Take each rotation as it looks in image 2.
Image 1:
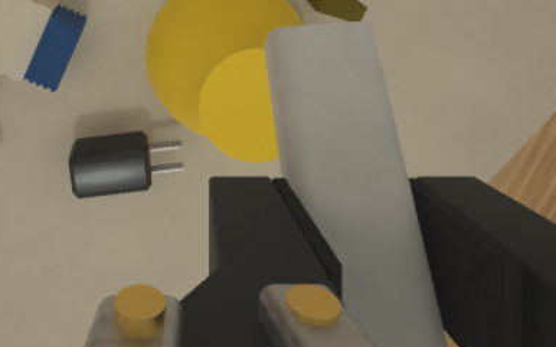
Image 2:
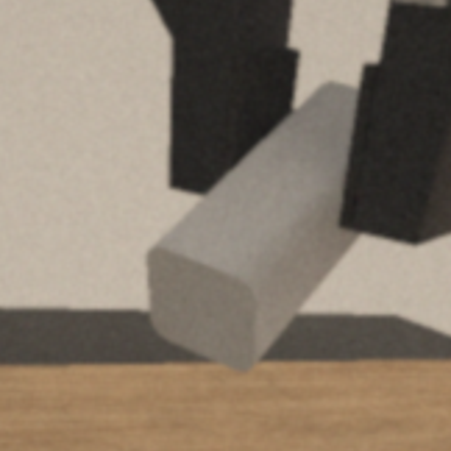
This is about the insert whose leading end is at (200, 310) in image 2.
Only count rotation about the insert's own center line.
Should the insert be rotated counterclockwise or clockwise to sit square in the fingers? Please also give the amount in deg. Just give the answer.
Counterclockwise, 9.2 deg

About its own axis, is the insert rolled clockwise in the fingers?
Yes
